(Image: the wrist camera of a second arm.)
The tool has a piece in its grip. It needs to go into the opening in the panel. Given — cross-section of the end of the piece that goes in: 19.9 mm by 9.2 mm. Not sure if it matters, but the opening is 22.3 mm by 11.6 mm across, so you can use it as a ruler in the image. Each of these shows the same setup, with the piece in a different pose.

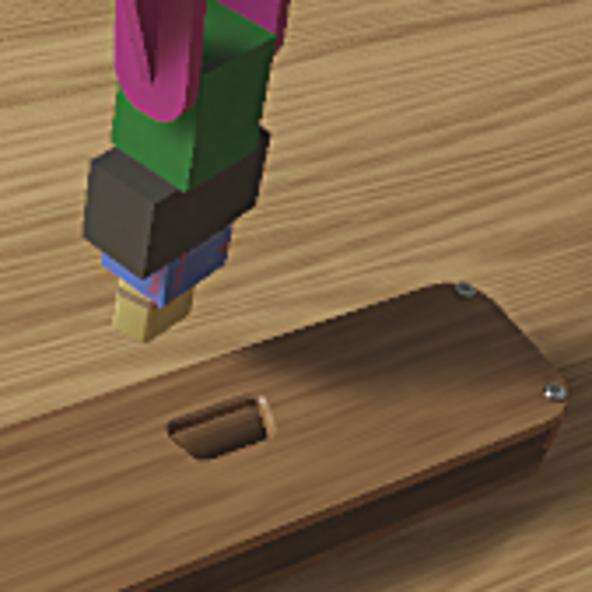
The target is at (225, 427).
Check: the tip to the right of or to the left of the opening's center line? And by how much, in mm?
Left, 18.3 mm
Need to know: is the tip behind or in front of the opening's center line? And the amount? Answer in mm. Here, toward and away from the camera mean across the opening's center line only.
Behind, 28.5 mm
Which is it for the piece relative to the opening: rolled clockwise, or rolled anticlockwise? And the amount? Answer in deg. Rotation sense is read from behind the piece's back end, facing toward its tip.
Anticlockwise, 21°
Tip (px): (154, 318)

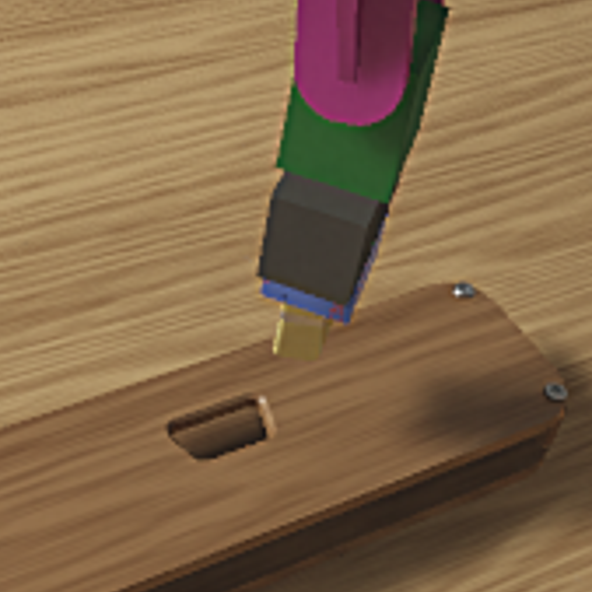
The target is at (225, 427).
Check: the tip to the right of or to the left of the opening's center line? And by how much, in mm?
Right, 13.7 mm
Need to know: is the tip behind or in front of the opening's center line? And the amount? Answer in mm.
Behind, 10.7 mm
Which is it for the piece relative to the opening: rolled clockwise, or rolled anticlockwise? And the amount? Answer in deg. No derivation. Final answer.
Anticlockwise, 42°
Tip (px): (307, 329)

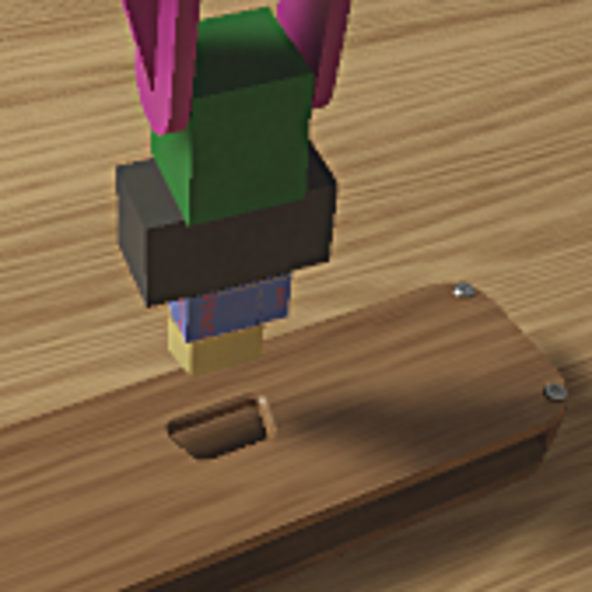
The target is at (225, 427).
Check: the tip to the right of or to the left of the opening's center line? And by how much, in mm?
Left, 3.5 mm
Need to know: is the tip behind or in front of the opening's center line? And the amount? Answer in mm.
Behind, 4.7 mm
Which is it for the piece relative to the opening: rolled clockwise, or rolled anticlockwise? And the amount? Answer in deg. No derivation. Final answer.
Clockwise, 7°
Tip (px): (219, 353)

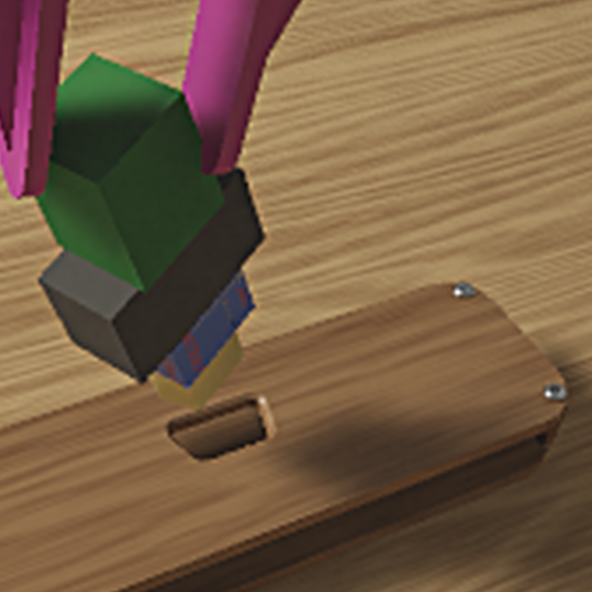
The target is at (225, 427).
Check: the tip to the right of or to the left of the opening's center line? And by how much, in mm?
Left, 5.5 mm
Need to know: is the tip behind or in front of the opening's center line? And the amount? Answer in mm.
In front, 3.8 mm
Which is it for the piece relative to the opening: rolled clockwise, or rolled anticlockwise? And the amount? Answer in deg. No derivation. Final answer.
Anticlockwise, 23°
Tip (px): (206, 373)

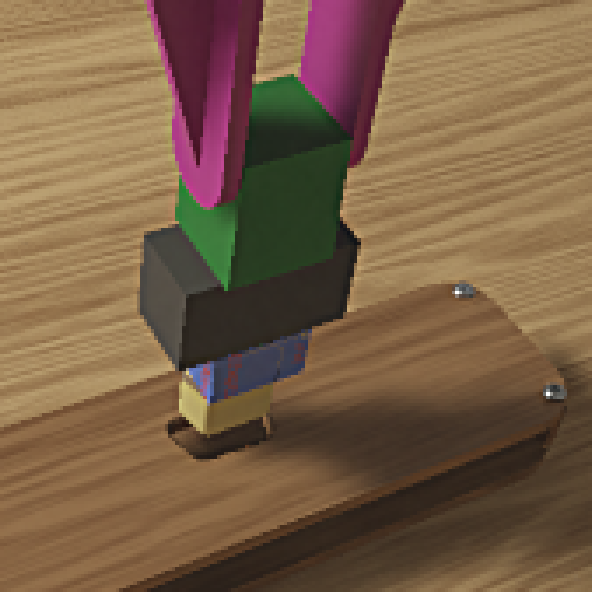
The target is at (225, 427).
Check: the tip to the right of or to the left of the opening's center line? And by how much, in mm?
0.0 mm
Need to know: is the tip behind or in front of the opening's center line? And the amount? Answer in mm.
0.0 mm
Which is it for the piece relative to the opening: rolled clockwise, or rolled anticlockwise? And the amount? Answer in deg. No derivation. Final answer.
0°
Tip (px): (227, 410)

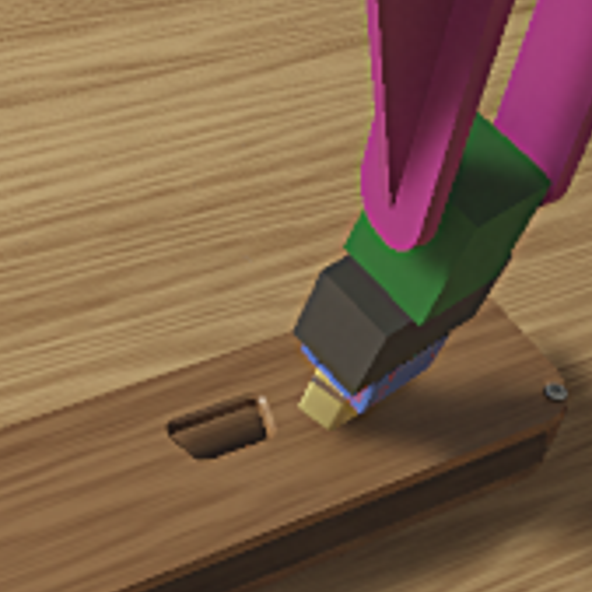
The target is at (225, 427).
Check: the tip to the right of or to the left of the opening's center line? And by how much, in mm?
Right, 23.8 mm
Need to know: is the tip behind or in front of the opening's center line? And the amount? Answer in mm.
Behind, 11.9 mm
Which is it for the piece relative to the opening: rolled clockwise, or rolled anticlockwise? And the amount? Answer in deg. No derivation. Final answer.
Anticlockwise, 14°
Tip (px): (341, 401)

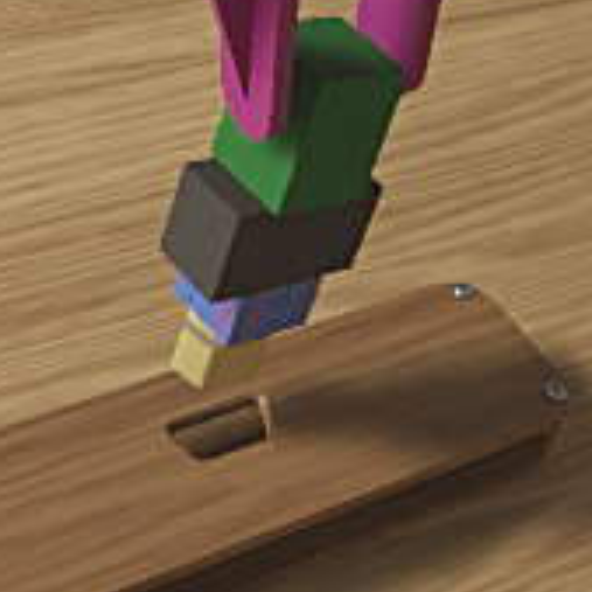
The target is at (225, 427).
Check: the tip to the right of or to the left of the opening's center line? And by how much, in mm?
Left, 3.3 mm
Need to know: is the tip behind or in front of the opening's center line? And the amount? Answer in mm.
Behind, 5.4 mm
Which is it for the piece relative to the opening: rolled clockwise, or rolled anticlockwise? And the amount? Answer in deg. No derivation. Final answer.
Anticlockwise, 7°
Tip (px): (217, 369)
